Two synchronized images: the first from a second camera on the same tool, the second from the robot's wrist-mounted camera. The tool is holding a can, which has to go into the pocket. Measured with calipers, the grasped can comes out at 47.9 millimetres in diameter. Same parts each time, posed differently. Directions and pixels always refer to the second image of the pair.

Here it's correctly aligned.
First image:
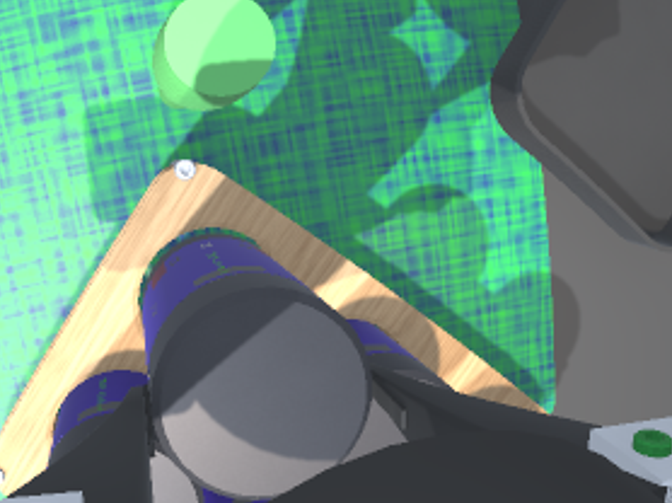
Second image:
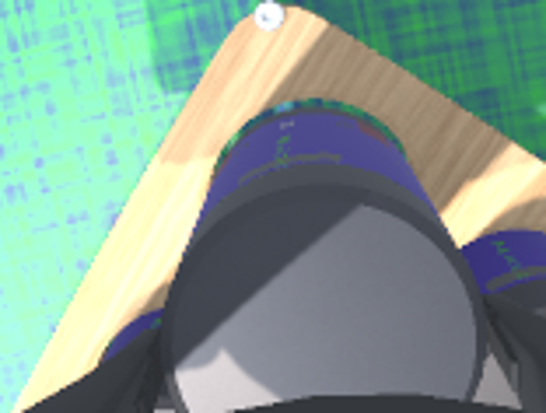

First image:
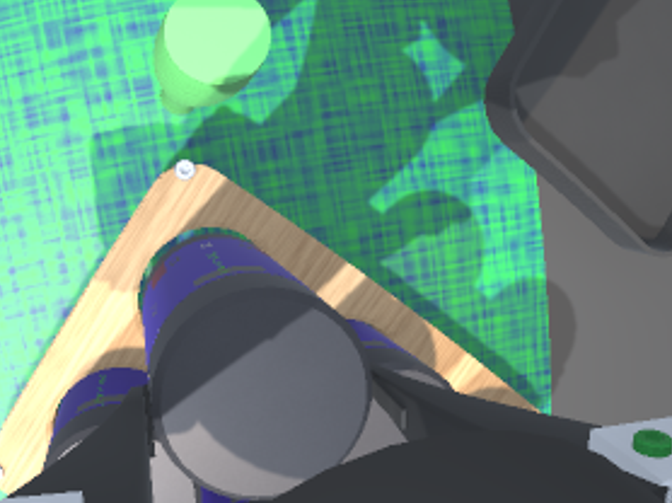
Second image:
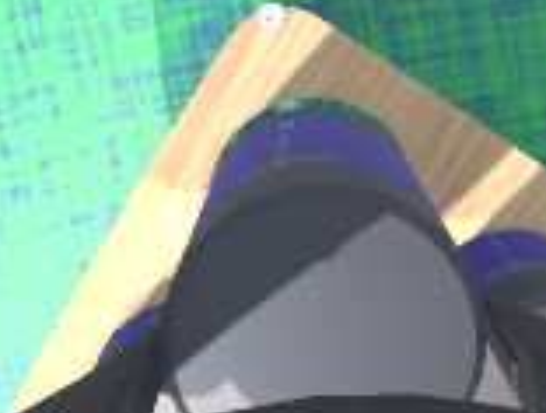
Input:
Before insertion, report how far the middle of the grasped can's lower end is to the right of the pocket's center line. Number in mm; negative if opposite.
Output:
0
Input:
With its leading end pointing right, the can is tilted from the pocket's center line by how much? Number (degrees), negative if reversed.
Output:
0
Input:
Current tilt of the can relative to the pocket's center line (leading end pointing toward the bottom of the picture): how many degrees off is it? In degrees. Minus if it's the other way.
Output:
-2
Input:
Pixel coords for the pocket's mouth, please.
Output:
(313, 204)
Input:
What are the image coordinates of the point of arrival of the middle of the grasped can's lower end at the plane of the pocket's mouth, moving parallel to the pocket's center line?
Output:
(313, 203)

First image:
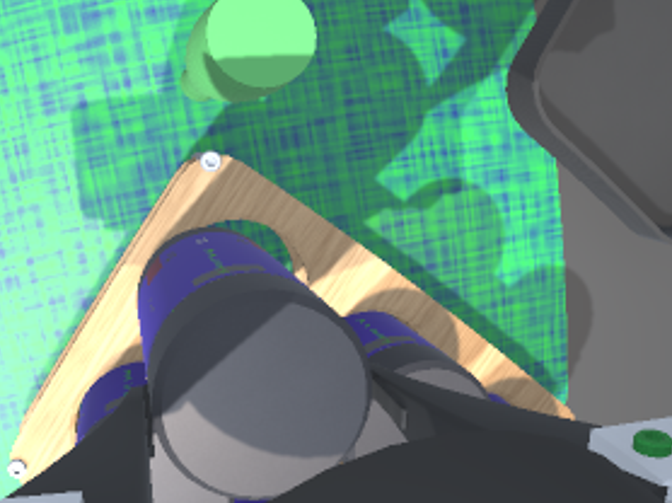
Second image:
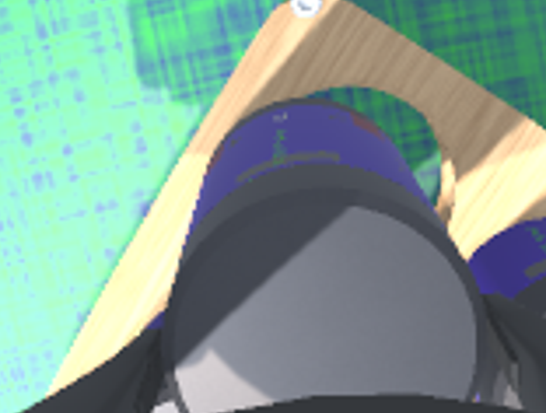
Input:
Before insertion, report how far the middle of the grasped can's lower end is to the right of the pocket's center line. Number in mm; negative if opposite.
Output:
-10
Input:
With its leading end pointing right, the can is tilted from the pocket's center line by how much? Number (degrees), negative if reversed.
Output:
-1
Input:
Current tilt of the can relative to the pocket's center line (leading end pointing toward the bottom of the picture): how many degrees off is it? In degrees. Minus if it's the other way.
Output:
-1
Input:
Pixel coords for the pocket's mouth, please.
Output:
(349, 193)
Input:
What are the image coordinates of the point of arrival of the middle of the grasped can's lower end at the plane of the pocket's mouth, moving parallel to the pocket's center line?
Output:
(305, 196)

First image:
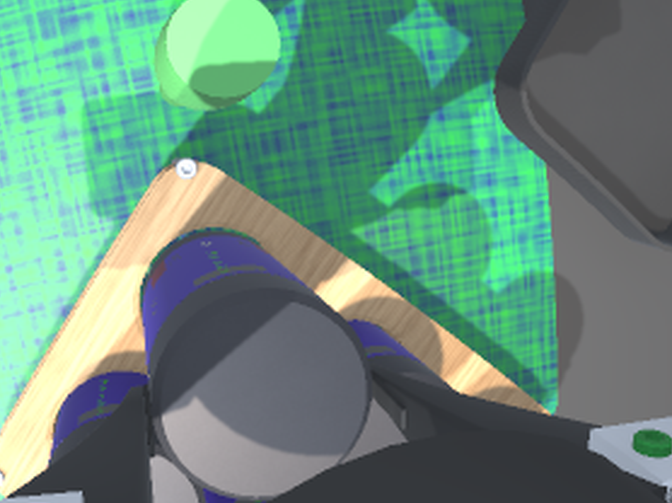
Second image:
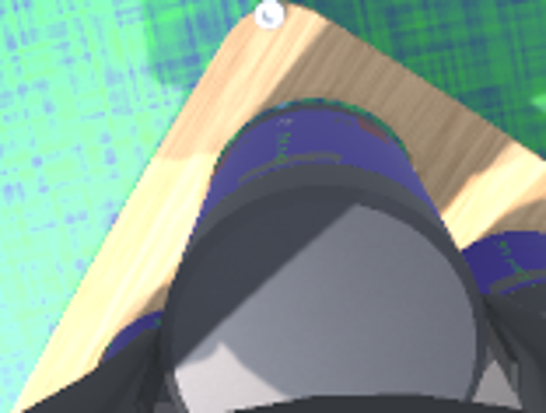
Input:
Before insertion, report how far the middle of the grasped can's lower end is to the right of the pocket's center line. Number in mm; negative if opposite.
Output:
0
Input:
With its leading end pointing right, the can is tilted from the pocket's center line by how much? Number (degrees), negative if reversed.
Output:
0
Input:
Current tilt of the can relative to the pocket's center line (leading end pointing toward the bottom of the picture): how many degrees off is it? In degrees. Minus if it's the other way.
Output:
0
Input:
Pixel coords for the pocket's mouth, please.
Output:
(315, 207)
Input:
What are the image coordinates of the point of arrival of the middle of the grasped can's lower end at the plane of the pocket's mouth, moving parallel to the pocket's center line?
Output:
(313, 204)

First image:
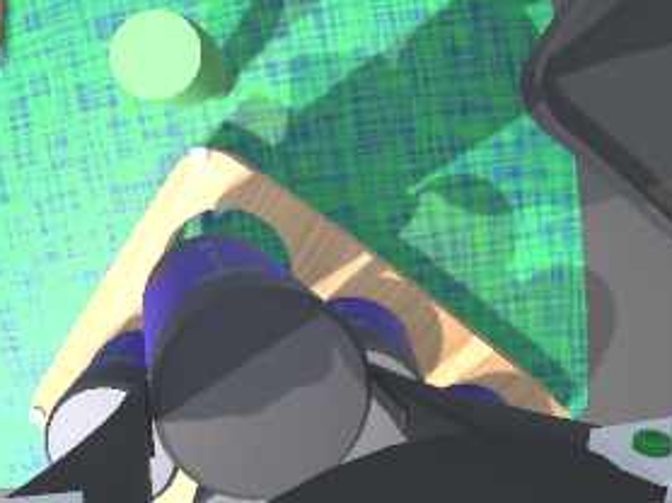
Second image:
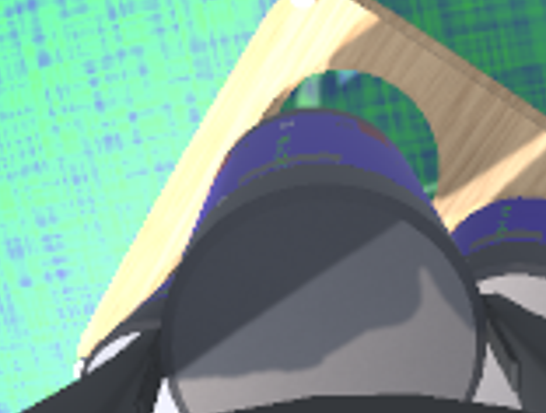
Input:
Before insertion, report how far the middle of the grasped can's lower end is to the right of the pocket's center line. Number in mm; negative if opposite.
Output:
0
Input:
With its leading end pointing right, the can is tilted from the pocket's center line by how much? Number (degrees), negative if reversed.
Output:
-13
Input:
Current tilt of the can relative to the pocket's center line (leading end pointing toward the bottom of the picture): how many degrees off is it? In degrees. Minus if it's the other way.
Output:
2
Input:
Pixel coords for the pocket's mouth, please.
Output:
(342, 165)
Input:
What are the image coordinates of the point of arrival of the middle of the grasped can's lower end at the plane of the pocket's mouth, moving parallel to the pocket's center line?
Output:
(342, 177)

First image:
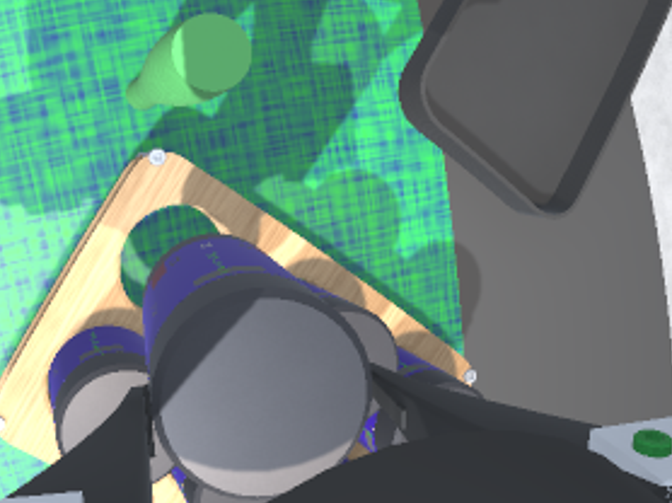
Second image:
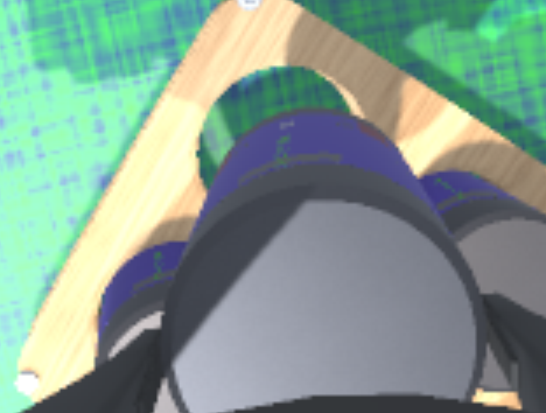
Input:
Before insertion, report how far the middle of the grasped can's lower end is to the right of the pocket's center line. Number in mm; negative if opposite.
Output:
-1
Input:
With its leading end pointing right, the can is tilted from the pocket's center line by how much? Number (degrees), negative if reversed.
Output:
8
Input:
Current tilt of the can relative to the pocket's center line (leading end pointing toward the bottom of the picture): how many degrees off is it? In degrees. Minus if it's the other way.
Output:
-1
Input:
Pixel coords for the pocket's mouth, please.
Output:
(285, 154)
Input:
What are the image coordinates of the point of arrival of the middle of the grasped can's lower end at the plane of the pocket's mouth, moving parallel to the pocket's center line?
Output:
(283, 171)
